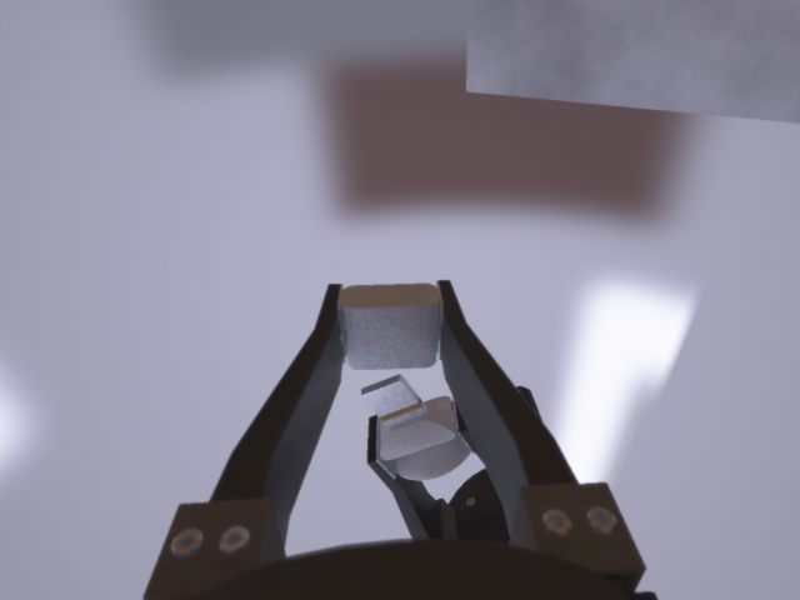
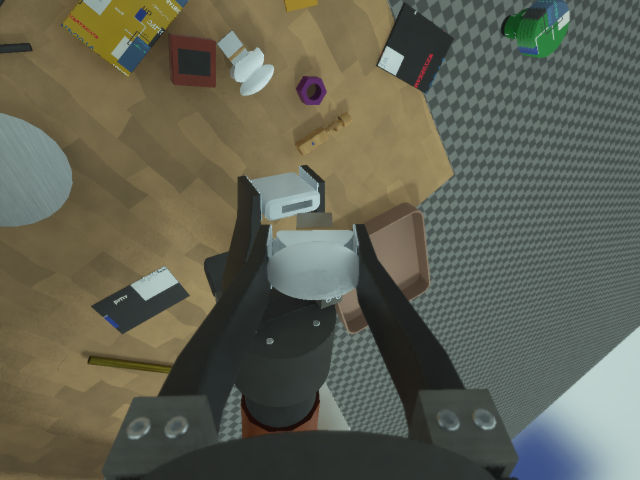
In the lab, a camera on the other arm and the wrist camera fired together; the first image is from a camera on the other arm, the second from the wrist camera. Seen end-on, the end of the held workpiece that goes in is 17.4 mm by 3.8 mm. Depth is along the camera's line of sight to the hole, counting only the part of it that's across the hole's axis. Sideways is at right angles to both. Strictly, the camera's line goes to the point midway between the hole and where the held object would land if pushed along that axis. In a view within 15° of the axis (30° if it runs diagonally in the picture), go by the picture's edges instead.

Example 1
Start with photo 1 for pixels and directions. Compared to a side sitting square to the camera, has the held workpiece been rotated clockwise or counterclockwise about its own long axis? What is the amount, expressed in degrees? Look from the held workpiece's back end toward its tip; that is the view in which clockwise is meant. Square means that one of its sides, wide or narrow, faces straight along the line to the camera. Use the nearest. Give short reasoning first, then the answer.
Across its tip, its midline runs from [361, 392] to [399, 377]
Square to the camera, that would run from [363, 399] to [396, 370]
So it's rolled about 30° counterclockwise
Answer: 30° counterclockwise
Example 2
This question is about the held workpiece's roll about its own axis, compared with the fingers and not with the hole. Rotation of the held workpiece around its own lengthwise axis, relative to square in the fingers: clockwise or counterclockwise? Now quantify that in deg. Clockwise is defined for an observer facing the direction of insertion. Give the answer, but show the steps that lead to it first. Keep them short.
Across its tip, its midline runs from [361, 392] to [399, 377]
Square in the fingers, that would run from [361, 392] to [399, 377]
So it's rolled about 0°
Answer: 0°
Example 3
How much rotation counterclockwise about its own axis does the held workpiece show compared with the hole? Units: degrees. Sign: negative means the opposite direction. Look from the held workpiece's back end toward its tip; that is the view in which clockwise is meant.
1
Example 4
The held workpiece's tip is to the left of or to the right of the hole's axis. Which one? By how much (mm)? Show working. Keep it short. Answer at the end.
Tip at [380, 384], hole at [387, 360]
Gap along the axis ≈ 12.8 mm
Pushed straight in, it lands at [378, 360]
Its miss has a component of 9.1 px left
Scale that way ≈ 2.78 px/mm
Offset = 9.1 / 2.78 = 3.3 mm
Answer: 3.3 mm left
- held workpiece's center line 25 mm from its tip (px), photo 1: [410, 421]
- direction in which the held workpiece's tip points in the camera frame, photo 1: [-0.46, -0.70, -0.54]
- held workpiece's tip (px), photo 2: [314, 215]
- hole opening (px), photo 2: [297, 206]
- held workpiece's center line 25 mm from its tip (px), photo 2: [314, 243]
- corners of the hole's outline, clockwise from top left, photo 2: [281, 206], [312, 199], [312, 206], [282, 213]
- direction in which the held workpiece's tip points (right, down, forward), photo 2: [-0.03, -0.54, 0.84]
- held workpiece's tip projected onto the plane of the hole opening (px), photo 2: [303, 205]
